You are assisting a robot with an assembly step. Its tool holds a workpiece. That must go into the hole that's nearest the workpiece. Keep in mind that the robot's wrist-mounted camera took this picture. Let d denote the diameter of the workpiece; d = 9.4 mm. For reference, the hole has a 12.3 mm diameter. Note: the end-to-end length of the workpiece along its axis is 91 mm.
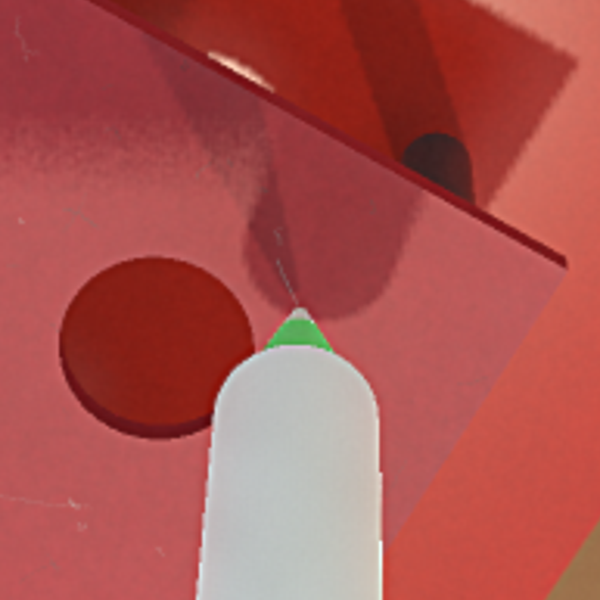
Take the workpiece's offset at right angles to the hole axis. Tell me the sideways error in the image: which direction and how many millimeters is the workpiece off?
Right, 8.7 mm
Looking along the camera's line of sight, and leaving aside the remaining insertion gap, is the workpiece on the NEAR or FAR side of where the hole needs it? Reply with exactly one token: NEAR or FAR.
NEAR
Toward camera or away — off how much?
3.6 mm toward the camera.
